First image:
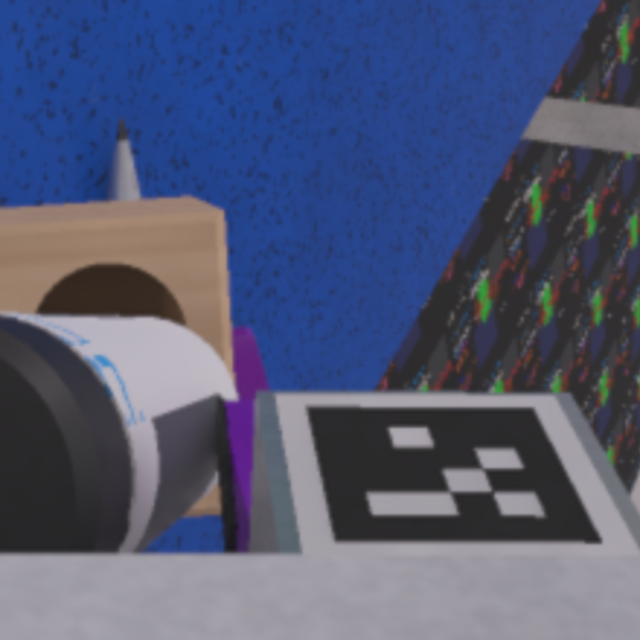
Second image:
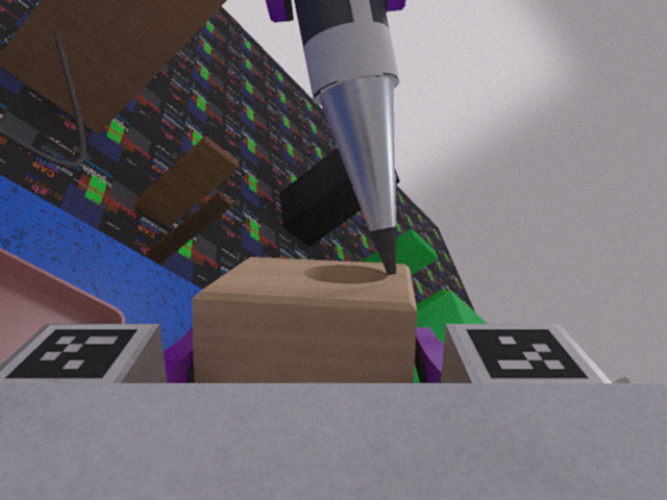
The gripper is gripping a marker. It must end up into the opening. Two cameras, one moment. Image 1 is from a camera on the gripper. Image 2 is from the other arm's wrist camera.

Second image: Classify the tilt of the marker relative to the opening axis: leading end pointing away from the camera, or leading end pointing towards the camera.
towards
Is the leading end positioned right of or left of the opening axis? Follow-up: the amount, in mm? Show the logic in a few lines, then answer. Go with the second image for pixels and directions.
Leading end at [391, 274], opening at [345, 273]
Gap along the axis ≈ 1.8 mm
Pushed straight in, it lands at [391, 283]
Its miss has a component of 46.5 px right
Scale that way ≈ 4.83 px/mm
Offset = 46.5 / 4.83 = 9.6 mm
=> 9.6 mm right
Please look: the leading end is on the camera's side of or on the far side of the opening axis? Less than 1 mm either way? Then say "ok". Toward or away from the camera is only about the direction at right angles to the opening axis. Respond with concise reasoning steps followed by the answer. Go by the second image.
Leading end at [391, 274], opening at [345, 273]
Gap along the axis ≈ 1.8 mm
Pushed straight in, it lands at [391, 283]
Its miss has a component of 7.8 px towards the camera
Scale that way ≈ 1.11 px/mm
Offset = 7.8 / 1.11 = 7.0 mm
=> camera's side
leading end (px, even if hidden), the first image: [199, 396]
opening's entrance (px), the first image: [109, 341]
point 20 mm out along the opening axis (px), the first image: [116, 370]
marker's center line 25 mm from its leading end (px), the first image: [163, 409]
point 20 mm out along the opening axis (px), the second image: [347, 180]
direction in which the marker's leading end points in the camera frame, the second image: [0.19, 0.98, -0.01]
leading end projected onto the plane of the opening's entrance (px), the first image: [198, 393]
